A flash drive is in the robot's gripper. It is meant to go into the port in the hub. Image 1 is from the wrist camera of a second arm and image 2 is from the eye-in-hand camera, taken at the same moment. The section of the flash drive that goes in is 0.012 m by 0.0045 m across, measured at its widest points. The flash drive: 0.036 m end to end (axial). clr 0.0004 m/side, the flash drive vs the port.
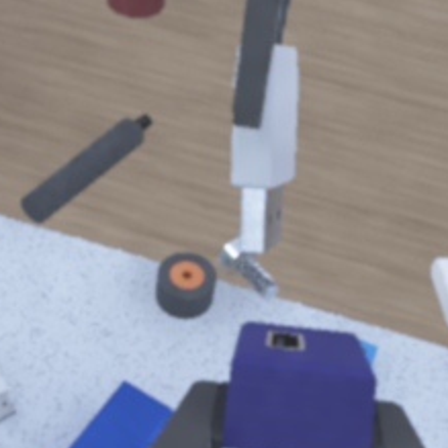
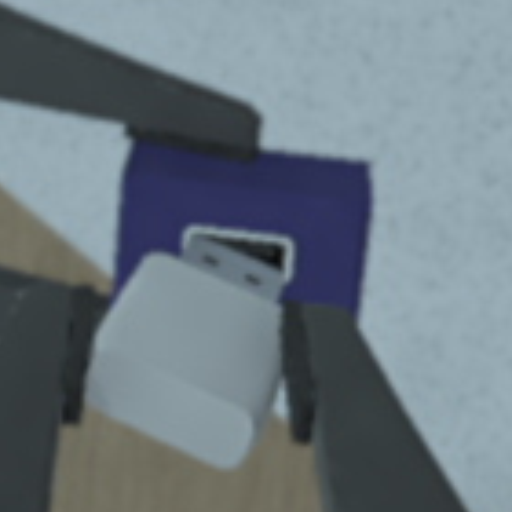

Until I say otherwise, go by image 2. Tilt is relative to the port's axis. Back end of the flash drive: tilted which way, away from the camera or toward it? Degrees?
Toward the camera, 3°
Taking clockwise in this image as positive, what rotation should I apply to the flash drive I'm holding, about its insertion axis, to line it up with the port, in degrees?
-15°
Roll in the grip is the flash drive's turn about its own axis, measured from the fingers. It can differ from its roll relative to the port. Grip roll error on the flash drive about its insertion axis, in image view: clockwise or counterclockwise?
clockwise
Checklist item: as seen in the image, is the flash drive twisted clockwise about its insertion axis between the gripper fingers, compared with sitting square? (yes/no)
Yes
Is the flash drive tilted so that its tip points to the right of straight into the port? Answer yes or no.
yes
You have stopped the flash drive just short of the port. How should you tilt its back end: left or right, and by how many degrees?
Right, 7°
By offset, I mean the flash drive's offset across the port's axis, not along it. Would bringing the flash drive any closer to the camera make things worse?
Yes
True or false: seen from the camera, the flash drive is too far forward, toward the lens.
True
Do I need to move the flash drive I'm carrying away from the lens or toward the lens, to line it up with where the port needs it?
I need to move it away from the lens.
